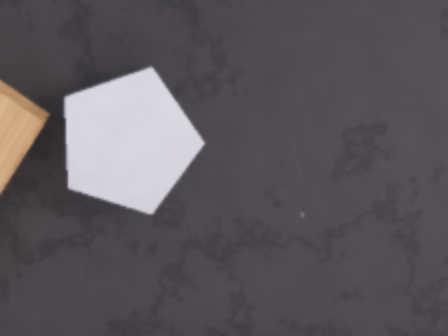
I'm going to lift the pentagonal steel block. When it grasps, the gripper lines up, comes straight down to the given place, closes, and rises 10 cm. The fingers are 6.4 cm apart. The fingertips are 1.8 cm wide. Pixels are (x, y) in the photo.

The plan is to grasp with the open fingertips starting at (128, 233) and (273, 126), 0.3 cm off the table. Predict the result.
A finger catches its edge, and pushes it aside.
